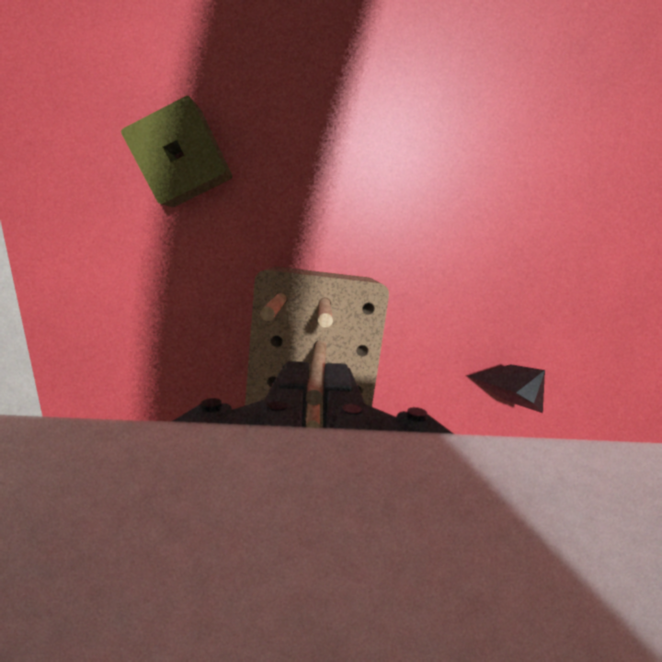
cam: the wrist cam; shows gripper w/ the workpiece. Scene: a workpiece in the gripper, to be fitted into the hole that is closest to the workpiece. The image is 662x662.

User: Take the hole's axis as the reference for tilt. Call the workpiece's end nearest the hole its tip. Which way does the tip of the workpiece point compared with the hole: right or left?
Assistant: Right

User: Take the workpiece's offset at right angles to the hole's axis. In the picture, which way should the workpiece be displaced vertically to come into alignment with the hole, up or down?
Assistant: Down

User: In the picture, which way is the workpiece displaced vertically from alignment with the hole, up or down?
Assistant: Up
